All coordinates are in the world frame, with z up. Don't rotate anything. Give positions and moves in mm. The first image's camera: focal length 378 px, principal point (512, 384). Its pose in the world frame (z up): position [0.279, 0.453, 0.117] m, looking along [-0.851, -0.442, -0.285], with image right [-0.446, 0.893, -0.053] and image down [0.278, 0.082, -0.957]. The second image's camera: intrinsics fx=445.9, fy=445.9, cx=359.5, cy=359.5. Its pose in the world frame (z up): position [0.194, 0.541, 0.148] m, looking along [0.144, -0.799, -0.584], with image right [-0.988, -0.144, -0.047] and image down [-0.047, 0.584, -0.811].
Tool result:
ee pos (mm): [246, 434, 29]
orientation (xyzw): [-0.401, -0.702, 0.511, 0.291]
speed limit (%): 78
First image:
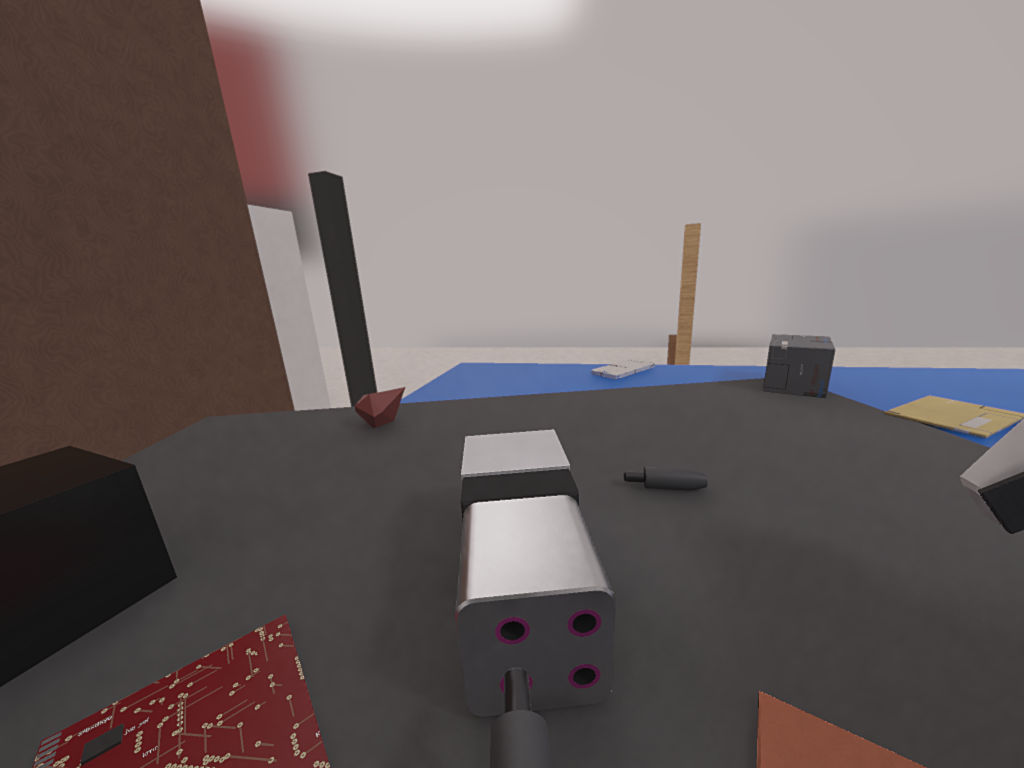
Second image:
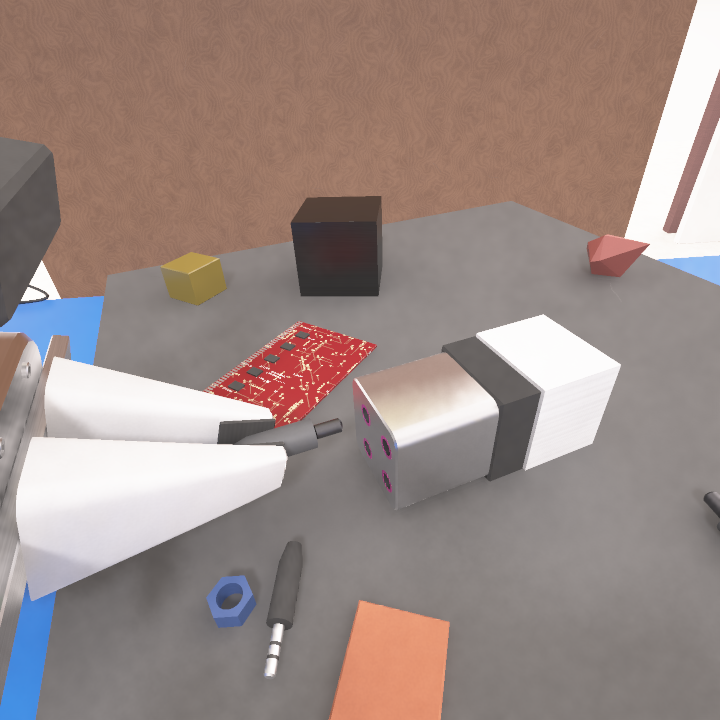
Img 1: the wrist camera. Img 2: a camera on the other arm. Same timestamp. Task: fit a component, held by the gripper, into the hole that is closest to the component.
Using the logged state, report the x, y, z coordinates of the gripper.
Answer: [246, 434, 29]
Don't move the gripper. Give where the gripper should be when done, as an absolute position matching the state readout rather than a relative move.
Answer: [246, 434, 29]
